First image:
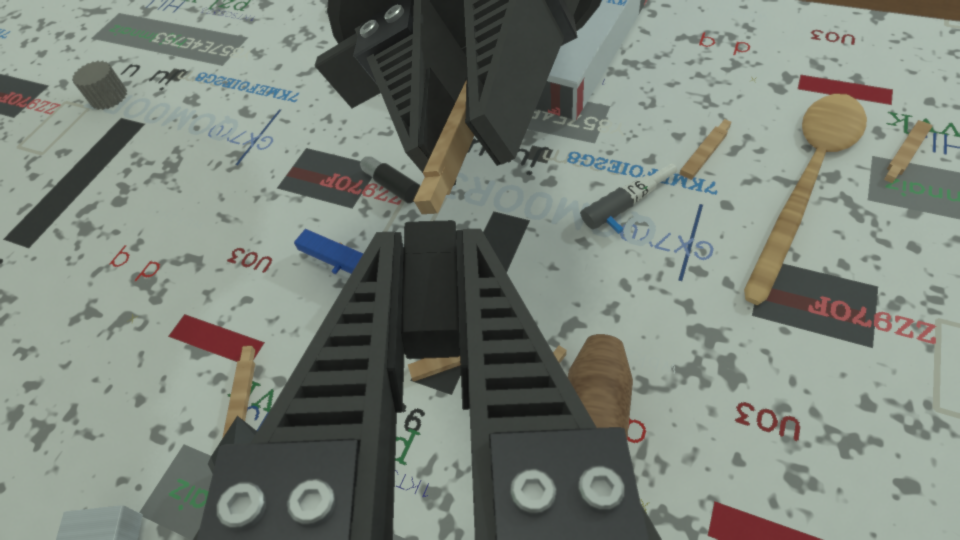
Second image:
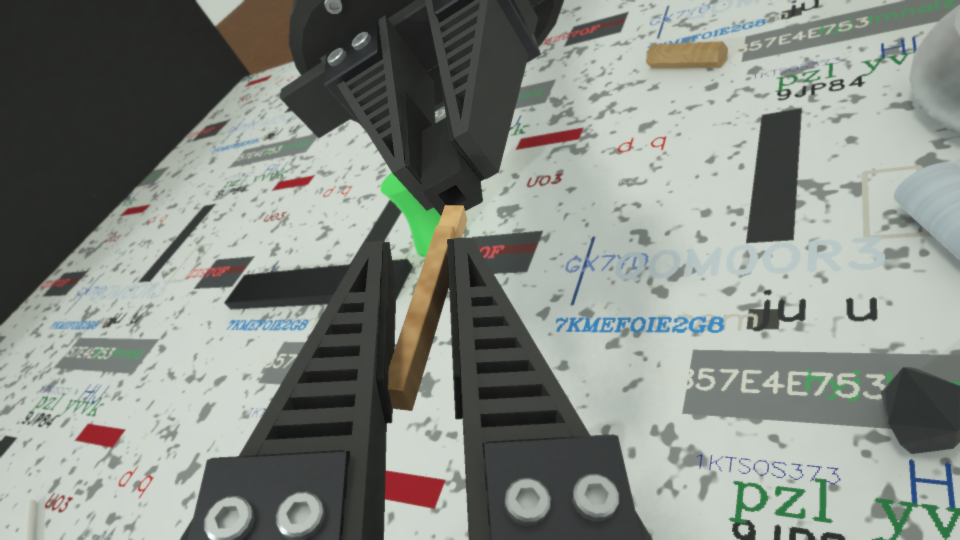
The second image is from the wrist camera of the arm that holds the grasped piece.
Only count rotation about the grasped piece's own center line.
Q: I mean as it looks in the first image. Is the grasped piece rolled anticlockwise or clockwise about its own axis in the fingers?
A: Clockwise
